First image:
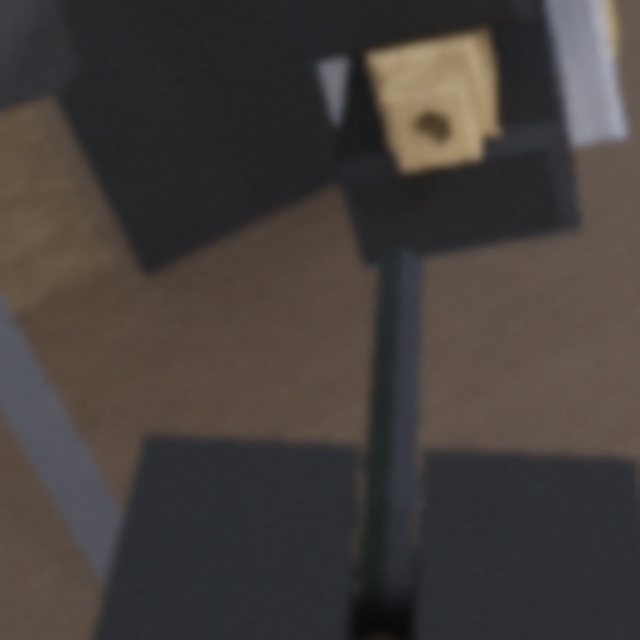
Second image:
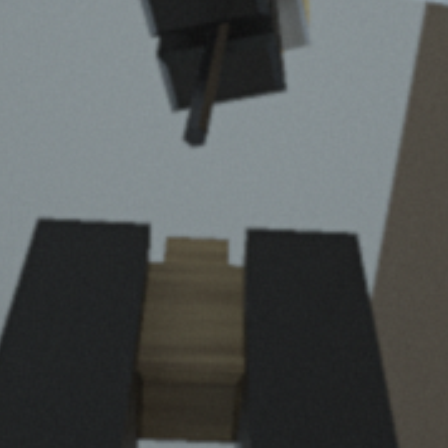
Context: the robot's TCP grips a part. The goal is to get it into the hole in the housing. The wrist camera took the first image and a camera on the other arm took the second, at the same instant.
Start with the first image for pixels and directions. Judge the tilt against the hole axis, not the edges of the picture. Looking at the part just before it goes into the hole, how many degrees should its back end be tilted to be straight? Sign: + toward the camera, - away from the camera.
+4.8°
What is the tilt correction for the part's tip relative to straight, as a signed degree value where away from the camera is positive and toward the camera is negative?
+4.8°
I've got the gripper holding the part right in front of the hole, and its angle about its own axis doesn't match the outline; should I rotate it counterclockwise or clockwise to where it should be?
Rotate it 18.0° counterclockwise.
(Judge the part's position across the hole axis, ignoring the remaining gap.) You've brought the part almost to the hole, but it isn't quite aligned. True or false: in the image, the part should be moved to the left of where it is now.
False
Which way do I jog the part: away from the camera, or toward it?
away
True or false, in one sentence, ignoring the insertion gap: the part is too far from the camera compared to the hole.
False, it is not too far from the camera.
